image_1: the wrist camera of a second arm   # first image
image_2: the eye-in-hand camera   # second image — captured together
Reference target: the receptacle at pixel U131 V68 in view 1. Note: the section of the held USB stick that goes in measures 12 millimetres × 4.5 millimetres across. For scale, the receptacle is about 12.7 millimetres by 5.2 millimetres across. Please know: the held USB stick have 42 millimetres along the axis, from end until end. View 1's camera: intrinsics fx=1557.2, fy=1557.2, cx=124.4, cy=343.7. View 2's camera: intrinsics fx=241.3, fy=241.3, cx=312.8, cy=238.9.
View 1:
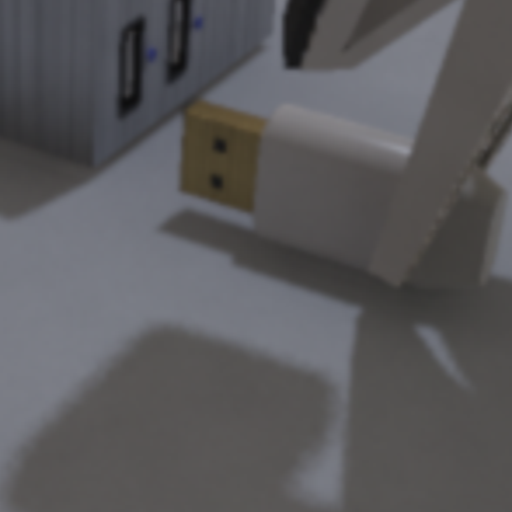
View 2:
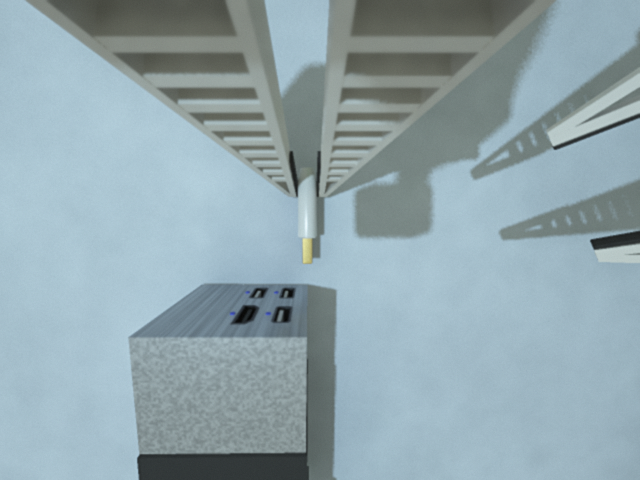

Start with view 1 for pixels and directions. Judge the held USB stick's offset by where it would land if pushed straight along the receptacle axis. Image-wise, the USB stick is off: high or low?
Low
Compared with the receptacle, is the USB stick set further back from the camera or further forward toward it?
Further forward
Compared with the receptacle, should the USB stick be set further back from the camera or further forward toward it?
Further back
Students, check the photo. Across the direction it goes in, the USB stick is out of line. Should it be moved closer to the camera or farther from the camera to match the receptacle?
Farther
